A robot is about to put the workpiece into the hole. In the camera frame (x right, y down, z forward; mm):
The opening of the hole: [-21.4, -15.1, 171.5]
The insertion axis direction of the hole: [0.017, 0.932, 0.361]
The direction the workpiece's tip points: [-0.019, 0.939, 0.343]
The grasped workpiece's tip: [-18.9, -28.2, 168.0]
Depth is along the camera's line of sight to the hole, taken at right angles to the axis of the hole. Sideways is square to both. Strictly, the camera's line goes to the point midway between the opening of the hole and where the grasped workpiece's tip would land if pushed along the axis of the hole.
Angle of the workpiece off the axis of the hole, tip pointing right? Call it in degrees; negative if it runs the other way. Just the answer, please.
-2
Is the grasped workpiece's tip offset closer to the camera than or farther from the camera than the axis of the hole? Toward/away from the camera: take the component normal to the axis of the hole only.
farther
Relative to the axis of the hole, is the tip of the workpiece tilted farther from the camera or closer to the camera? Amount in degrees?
closer, 1°
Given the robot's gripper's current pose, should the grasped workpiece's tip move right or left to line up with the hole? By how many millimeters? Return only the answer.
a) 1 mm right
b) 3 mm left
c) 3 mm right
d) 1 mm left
b
